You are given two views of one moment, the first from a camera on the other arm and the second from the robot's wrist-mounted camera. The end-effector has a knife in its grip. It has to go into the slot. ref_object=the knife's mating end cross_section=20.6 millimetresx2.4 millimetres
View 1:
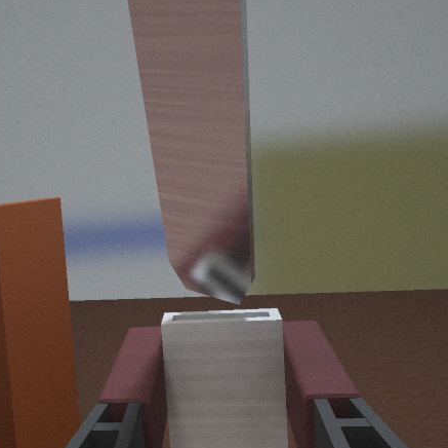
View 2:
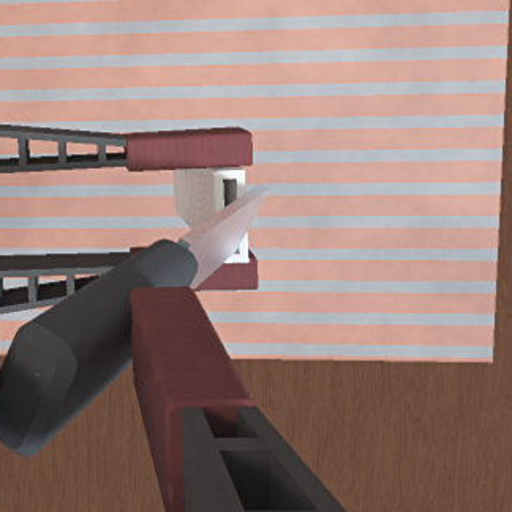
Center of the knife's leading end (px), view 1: (213,295)
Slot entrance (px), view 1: (220,316)
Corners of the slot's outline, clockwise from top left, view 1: (173,315), (268,311), (270,316), (171,320)
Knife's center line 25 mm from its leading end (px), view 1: (204,207)
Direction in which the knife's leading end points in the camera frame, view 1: [0.13, 0.82, 0.56]
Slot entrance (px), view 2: (231,216)
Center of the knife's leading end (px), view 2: (254,213)
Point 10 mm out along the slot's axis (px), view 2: (240,224)
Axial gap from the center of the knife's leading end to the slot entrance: 3.4 mm
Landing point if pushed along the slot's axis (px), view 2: (250,210)
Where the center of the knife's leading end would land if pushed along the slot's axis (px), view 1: (213,309)

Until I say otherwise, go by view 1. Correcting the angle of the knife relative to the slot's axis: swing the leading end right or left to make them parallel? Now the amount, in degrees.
1.3 degrees left

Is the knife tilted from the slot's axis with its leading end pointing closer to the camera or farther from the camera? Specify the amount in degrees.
27.8 degrees farther

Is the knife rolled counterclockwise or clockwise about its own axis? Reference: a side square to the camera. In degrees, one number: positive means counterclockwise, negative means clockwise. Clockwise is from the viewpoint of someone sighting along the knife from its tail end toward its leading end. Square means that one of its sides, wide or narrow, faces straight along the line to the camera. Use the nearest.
-29.3

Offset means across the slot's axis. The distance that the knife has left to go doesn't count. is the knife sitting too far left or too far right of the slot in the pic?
too far left

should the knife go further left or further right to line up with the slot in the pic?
further right

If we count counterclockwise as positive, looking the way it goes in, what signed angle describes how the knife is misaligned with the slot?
-27.5°

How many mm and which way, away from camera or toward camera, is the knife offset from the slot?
5.3 mm away from the camera.

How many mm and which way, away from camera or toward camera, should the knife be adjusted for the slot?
5.3 mm toward the camera.

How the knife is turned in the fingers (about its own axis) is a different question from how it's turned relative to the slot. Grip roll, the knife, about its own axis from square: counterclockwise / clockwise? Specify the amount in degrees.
27.8 degrees clockwise
